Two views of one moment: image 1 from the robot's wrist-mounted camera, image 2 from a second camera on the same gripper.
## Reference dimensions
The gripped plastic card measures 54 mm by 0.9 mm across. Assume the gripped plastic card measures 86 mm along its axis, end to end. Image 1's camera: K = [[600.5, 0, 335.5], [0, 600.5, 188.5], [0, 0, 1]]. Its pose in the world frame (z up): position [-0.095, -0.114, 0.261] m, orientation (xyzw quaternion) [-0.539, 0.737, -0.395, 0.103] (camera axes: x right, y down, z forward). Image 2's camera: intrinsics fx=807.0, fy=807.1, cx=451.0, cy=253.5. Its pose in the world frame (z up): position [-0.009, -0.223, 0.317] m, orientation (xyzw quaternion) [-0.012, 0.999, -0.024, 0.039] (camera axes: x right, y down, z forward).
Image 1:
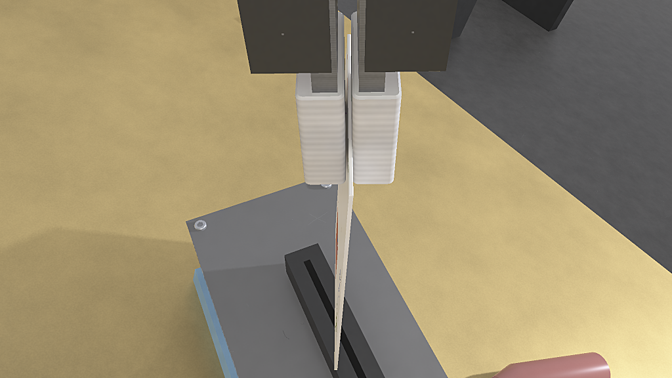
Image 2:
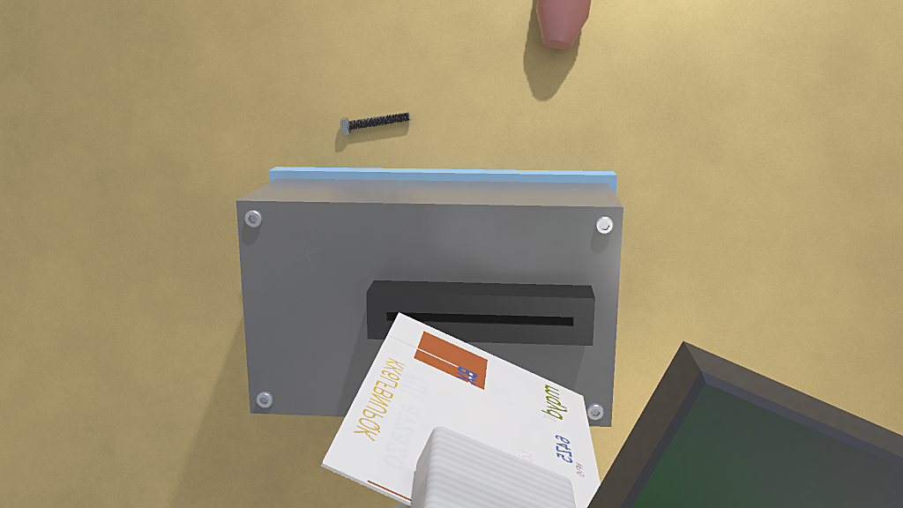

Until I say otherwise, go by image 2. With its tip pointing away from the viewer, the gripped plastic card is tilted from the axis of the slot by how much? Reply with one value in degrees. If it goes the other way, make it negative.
2
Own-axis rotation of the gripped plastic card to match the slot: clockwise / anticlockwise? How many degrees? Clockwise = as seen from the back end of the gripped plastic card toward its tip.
anticlockwise, 24°
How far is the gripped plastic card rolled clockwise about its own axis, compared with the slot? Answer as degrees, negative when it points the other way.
24
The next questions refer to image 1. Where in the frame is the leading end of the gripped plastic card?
(336, 294)
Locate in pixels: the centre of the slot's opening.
(334, 318)
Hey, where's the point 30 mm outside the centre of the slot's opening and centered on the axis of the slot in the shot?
(333, 277)
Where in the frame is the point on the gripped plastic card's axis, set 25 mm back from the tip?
(339, 252)
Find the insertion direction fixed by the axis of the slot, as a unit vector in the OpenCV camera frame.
[0.00, 0.63, 0.78]
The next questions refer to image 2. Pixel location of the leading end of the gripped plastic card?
(490, 355)
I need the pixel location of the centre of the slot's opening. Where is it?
(479, 319)
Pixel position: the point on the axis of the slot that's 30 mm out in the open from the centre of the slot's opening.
(473, 356)
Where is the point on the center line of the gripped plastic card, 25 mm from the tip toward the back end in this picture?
(486, 390)
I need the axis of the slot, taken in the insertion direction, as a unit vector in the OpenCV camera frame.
[0.08, -0.25, 0.96]
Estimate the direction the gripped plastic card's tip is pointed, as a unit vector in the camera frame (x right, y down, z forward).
[0.08, -0.21, 0.97]
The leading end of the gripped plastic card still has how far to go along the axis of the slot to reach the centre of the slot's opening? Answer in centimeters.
2.64 cm
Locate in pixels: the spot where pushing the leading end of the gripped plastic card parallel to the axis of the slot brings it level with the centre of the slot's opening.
(493, 322)
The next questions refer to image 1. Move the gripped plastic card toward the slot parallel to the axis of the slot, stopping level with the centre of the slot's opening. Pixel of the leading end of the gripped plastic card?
(336, 328)
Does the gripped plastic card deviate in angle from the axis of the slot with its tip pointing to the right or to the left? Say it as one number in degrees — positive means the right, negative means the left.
-2
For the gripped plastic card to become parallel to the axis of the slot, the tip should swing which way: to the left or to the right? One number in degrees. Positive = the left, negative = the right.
-2
